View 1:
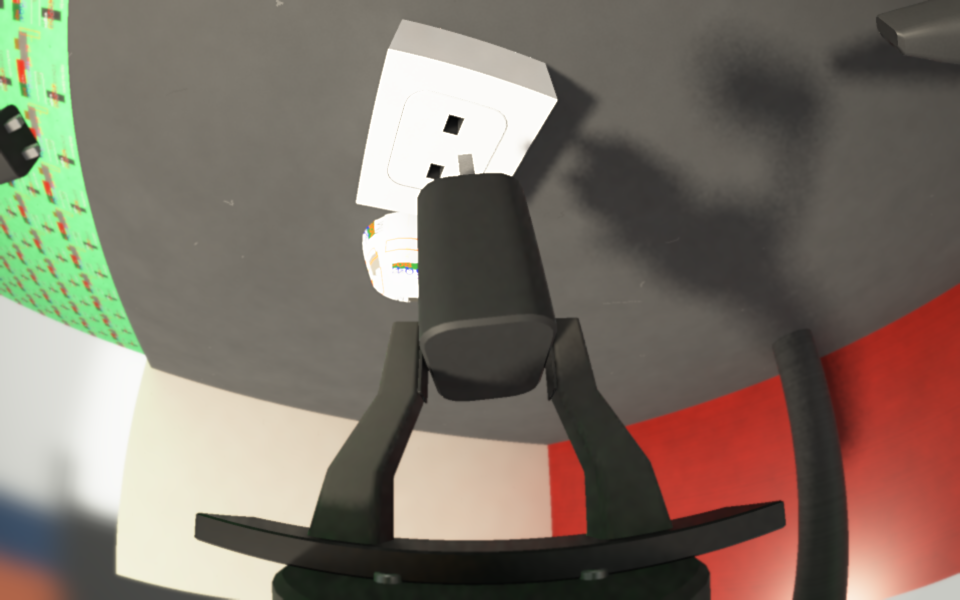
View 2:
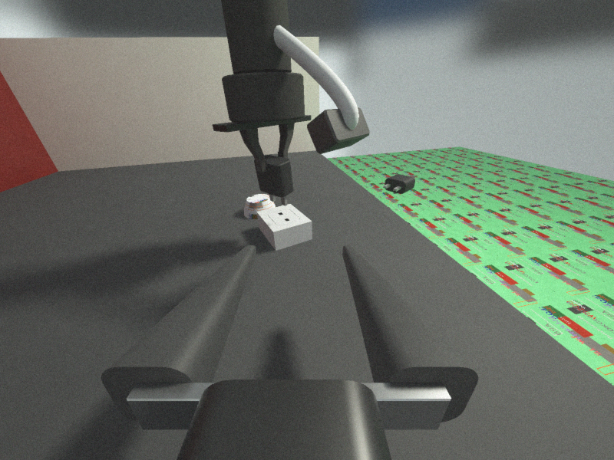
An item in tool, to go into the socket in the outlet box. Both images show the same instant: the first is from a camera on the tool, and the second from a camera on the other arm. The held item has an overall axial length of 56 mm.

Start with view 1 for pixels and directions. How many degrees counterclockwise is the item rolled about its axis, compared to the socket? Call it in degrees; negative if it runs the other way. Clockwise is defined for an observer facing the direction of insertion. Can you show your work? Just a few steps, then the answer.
Across its leading end, its midline runs from (460, 191) to (473, 190)
Matched to the socket, that would run from (460, 189) to (473, 192)
So it's rolled about 22° counterclockwise
Answer: 22

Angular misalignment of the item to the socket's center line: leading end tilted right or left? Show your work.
Leading end at (467, 190)
50 mm back along its center line: (486, 343)
If it were straight, that would be at (466, 348)
The difference has a component of 19.6 px right
At about 4.45 px/mm, that's 19.6 / 4.45 = 4.4 mm
Its back end leans asin(4.4 / 50) = 5° that way, so its leading end points left
Answer: Left

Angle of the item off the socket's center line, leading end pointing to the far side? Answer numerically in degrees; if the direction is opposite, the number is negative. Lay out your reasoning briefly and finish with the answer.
Leading end at (467, 190)
50 mm back along its center line: (486, 343)
If it were straight, that would be at (466, 348)
The difference has a component of 3.6 px to the near side
At about 1.79 px/mm, that's 3.6 / 1.79 = 2.0 mm
Its back end leans asin(2.0 / 50) = 2° that way, so its leading end points to the far side
Answer: 2

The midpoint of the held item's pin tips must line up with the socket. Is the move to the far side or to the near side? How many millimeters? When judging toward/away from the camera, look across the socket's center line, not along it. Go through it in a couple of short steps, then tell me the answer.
View 1: leading end at (467, 190), socket at (443, 149)
View 2: leading end at (278, 202), socket at (283, 216)
Let g be the gap along the axis, d the offset away from view 1's camera, and s the offset to the right in view 1
s ≈ 8.1 mm
In view 1 it looks 11.8 mm out along the axis: 0.61 g + 0.79 d - 0.04 s = 11.8
In view 2 it looks 18.3 mm out along the axis: 0.9 g + 0.36 d - 0.26 s = 18.3
Solving: g = 23.9 mm, d = -3.1 mm
Answer: Far side, 3.1 mm
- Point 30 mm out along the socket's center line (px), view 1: (438, 212)
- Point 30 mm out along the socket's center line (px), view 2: (281, 196)
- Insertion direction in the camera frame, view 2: [0.04, 0.87, 0.50]
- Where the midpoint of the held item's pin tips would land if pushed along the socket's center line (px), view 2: (280, 219)
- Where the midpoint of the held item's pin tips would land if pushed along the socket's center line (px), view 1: (467, 142)

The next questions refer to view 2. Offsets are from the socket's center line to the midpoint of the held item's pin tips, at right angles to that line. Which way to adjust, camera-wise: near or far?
Far.
